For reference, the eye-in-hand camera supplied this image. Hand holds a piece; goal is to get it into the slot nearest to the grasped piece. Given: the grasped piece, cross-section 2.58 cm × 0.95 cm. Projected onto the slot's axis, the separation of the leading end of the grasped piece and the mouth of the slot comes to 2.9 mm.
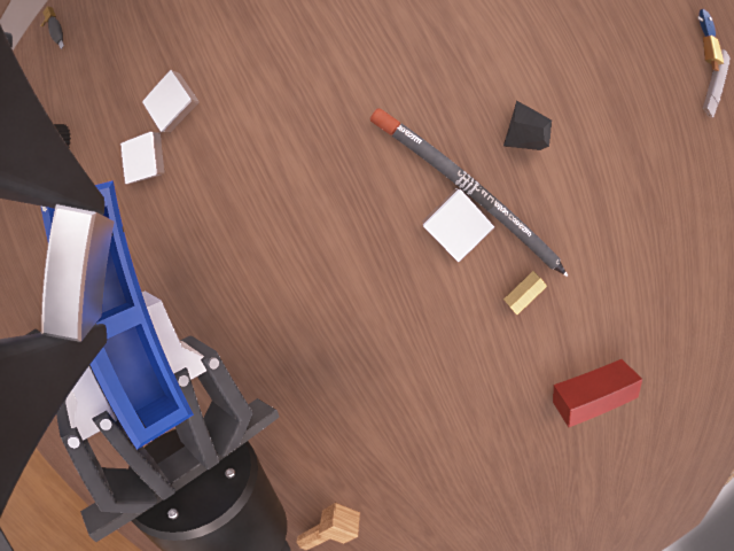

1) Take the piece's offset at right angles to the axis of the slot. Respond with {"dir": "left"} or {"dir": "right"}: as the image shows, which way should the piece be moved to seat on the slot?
{"dir": "right"}

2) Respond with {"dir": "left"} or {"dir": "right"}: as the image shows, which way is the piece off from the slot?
{"dir": "left"}

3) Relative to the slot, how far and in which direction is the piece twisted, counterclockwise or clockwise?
It's twisted 27° clockwise.

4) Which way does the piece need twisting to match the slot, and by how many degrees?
Counterclockwise, 27°

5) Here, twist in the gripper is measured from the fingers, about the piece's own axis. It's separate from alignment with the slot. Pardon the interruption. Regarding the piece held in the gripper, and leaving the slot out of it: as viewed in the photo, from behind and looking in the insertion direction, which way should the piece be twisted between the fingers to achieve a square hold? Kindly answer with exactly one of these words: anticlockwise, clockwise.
anticlockwise

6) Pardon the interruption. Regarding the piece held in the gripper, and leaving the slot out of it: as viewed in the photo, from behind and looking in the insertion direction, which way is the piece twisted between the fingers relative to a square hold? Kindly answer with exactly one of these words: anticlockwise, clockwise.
clockwise

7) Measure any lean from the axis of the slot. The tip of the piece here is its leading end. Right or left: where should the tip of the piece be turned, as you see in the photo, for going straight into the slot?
left

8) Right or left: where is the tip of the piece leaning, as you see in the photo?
right

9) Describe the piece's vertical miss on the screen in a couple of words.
Too far down

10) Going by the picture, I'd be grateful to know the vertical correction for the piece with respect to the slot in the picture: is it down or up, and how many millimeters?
Up, 0.7 mm

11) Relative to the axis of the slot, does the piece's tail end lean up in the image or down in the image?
down

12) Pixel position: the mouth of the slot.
(98, 263)

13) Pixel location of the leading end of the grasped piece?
(91, 266)

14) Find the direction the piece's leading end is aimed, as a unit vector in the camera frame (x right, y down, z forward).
[-0.57, -0.09, 0.81]

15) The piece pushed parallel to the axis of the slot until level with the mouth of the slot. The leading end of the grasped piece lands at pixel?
(90, 266)

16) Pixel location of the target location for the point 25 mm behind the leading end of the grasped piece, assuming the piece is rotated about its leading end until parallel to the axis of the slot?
(99, 262)

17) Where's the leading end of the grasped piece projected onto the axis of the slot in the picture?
(99, 263)
